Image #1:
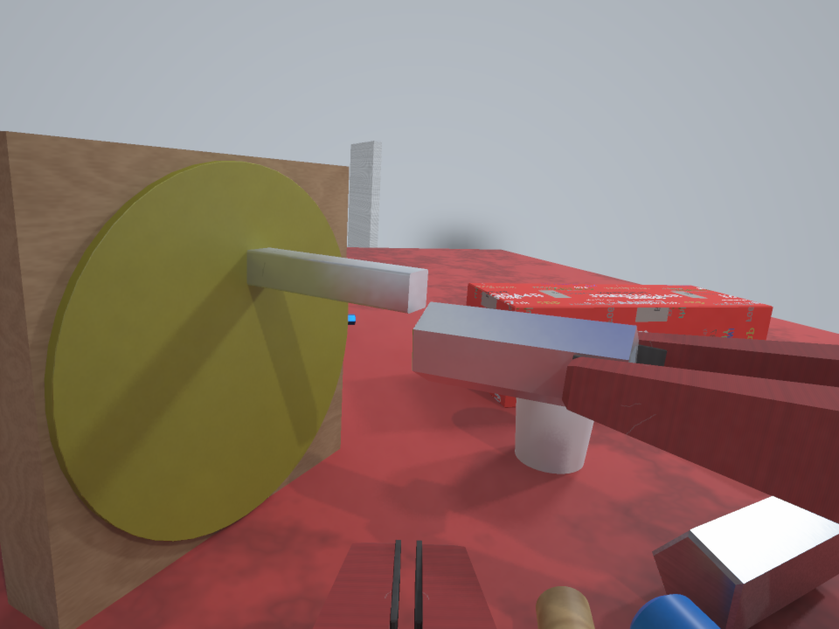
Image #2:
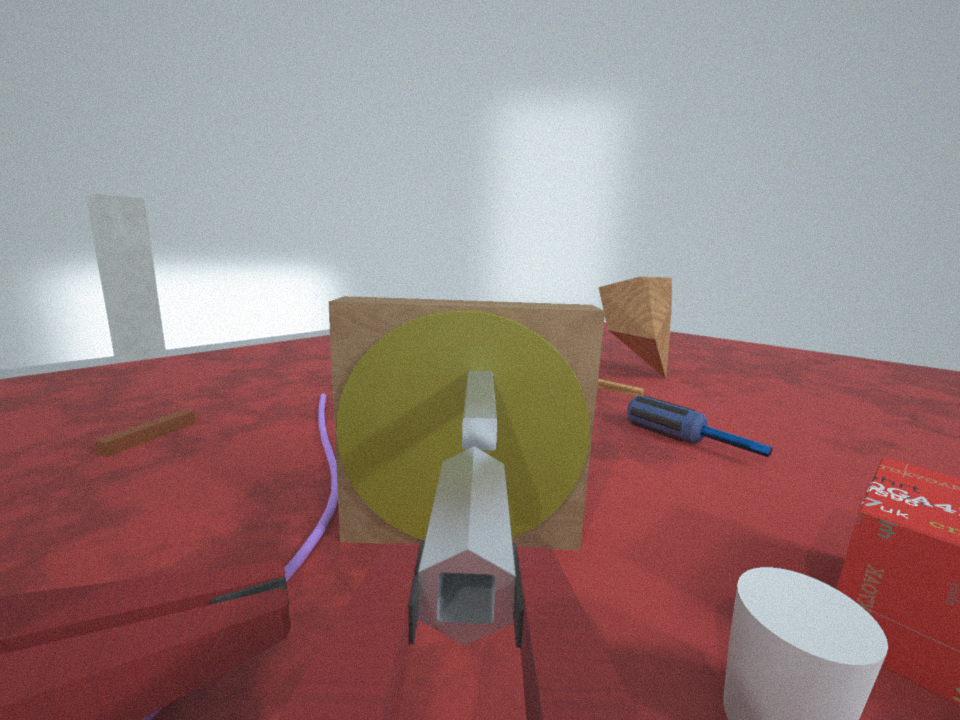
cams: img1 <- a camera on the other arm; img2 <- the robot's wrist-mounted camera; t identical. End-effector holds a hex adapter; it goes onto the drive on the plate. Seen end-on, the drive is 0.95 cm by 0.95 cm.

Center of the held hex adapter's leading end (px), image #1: (428, 341)
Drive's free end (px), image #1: (418, 291)
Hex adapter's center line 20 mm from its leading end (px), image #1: (510, 354)
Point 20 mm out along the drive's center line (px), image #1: (499, 303)
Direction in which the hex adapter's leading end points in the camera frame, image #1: [-0.89, -0.11, 0.45]
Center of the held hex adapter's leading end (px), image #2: (472, 478)
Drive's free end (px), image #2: (479, 434)
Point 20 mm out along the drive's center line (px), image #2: (479, 469)
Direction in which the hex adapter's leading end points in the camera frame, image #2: [0.02, -0.20, 0.98]
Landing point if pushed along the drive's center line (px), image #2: (473, 471)
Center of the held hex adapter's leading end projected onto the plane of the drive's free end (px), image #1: (412, 338)
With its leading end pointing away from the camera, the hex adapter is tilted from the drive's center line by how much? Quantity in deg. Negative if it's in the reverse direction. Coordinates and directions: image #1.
1
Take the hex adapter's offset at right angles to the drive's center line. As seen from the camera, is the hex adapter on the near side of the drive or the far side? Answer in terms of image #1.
far
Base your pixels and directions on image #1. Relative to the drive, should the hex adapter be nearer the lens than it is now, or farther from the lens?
Nearer
